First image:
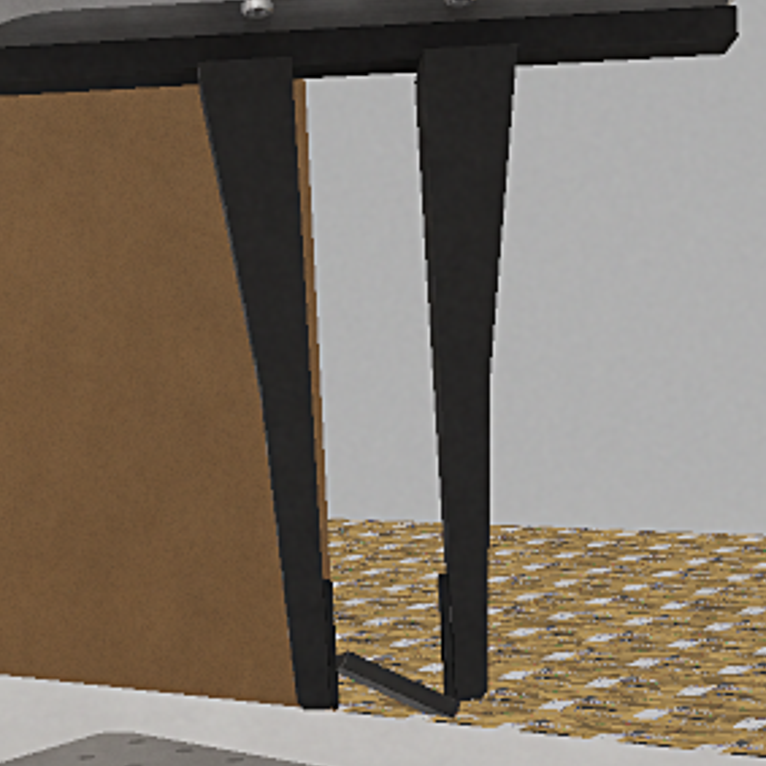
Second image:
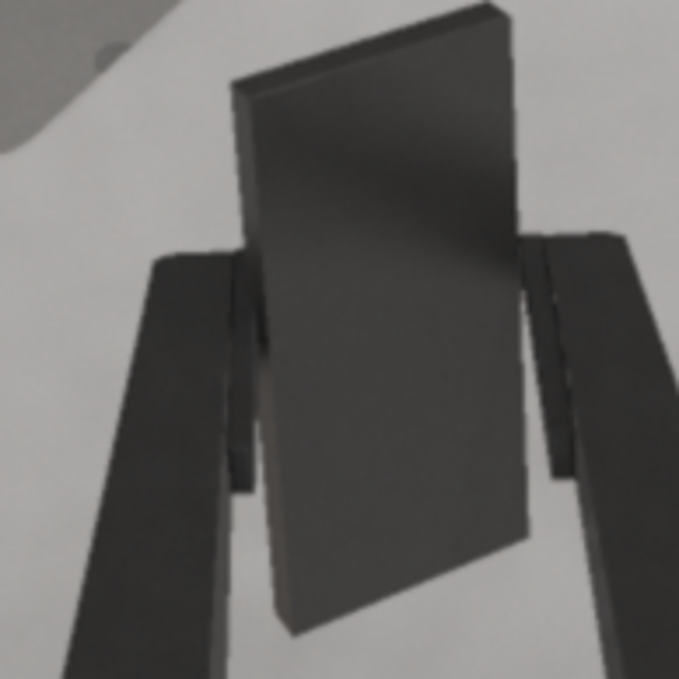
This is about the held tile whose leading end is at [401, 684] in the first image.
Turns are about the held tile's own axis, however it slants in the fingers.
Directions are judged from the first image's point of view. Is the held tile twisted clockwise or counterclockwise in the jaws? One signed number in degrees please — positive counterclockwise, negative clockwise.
-28
